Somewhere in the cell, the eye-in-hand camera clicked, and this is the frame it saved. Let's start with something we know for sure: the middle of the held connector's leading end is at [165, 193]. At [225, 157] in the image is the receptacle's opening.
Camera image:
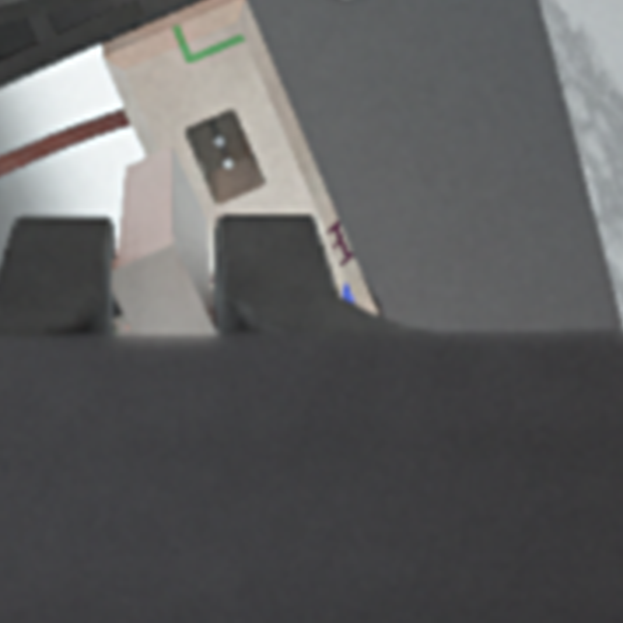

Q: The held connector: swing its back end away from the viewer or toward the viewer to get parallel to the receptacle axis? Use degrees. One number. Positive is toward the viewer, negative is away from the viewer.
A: 0
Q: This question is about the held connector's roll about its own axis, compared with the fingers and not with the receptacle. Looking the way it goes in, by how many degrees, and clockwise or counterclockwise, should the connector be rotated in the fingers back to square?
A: It should be rotated 24° clockwise back to square.
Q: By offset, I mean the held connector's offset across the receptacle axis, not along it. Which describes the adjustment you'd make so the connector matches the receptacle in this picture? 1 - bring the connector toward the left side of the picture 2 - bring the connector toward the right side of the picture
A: 2
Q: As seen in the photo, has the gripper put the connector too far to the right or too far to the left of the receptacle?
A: It has put it too far to the left.
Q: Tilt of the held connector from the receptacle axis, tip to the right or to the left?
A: right
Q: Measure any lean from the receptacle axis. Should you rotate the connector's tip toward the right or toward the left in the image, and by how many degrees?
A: Toward the left, 3°
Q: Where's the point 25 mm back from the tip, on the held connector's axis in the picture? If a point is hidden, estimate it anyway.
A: [165, 295]
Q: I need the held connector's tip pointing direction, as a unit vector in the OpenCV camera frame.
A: [-0.03, -0.15, 0.99]
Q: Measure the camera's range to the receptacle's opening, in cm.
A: 14.5 cm
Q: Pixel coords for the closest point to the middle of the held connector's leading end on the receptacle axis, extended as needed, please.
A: [232, 179]
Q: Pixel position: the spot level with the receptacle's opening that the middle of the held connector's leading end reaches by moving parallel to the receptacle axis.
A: [161, 170]
